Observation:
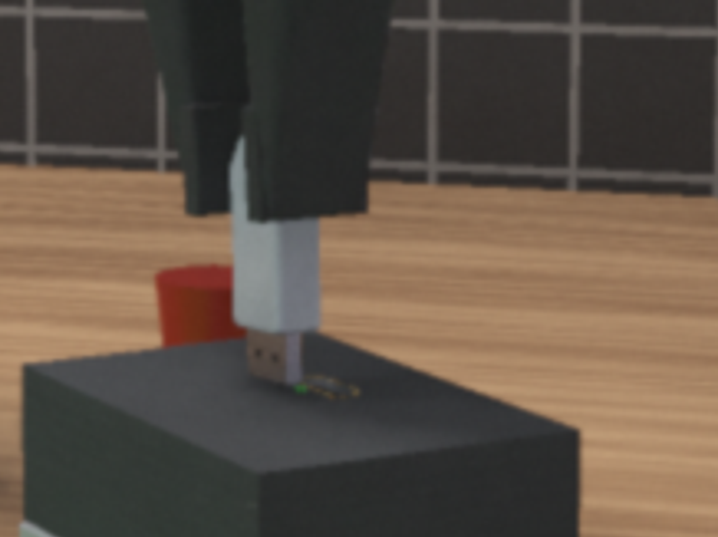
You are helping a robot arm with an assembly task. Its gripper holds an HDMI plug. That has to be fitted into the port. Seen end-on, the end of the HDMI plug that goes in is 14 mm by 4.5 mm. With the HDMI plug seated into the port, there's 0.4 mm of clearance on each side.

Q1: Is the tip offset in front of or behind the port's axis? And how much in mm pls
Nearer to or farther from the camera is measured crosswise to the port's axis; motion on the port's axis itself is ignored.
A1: Unclear from this view: probably between 7.0 mm in front and 4.0 mm behind. A closer look or another angle would help.
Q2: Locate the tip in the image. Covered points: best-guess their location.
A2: (278, 378)
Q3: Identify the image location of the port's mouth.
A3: (328, 386)
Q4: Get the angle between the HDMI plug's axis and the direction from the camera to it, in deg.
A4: 81°
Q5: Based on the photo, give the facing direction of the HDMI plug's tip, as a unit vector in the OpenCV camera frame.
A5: [0.03, 0.99, 0.14]
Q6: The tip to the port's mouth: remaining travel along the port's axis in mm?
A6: 2.5 mm
